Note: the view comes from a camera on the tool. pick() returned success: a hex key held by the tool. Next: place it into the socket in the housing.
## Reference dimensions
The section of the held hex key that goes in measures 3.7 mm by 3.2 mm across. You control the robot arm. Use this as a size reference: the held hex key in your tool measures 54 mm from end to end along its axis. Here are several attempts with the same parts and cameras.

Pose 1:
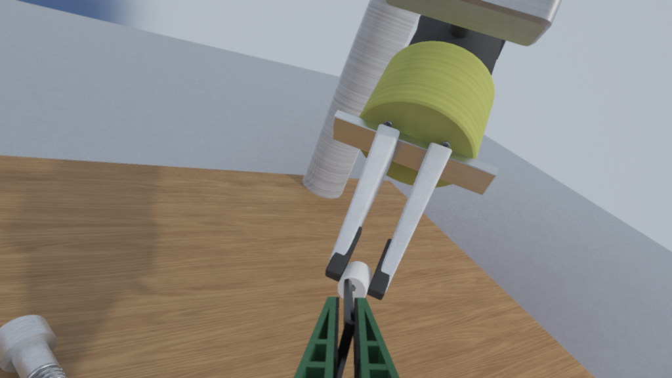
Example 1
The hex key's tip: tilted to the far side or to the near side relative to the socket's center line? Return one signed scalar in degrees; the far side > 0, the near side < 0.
+17.5
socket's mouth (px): [351, 288]
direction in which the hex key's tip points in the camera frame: [0.03, -0.04, 1.00]
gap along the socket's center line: 6.2 mm

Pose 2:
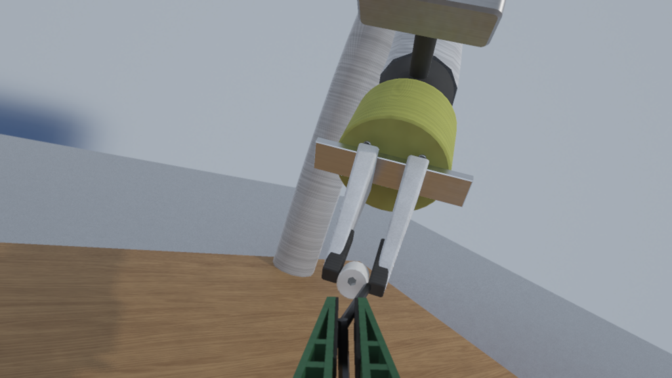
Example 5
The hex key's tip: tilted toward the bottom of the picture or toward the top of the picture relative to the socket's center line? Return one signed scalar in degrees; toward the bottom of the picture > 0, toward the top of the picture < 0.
+1.2
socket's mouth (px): [351, 281]
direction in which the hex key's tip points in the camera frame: [0.23, 0.00, 0.97]
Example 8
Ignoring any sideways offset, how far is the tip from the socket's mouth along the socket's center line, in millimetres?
Hard to tell from nearly end-on: probably 0 to 7 mm. A look from the side would settle it.
